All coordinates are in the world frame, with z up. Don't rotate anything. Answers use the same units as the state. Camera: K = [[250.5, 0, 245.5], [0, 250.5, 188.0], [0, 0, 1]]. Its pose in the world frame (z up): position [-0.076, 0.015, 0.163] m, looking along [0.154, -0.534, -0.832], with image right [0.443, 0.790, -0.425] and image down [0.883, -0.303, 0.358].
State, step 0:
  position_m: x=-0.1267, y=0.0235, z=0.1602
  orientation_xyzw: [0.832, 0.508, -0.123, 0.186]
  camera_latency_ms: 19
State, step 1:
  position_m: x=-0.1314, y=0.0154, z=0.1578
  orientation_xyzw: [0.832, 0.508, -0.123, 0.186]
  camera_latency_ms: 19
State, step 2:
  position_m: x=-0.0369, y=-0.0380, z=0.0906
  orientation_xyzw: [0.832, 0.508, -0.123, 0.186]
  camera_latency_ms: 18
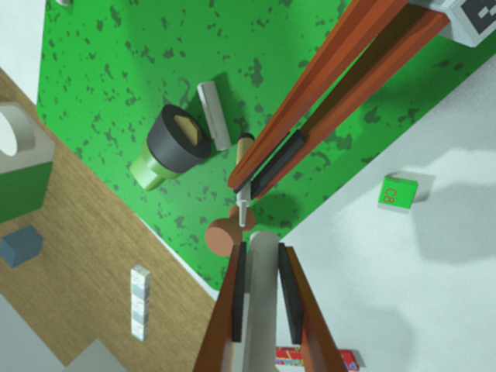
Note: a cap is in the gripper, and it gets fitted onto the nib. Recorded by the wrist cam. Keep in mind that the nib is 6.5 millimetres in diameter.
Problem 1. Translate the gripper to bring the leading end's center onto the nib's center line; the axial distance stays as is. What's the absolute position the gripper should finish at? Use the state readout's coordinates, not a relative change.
x=-0.0393, y=-0.0469, z=0.0931
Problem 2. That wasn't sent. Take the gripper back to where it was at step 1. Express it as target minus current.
x=-0.0945, y=0.0534, z=0.0672
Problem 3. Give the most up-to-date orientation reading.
[0.832, 0.508, -0.123, 0.186]
